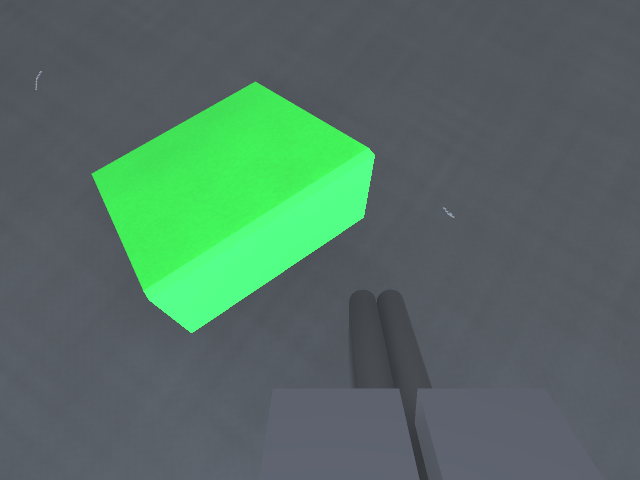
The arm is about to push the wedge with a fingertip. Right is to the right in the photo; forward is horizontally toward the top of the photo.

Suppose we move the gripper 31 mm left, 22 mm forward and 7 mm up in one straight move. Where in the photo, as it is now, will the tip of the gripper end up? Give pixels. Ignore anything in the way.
(222, 216)

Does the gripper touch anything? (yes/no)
yes
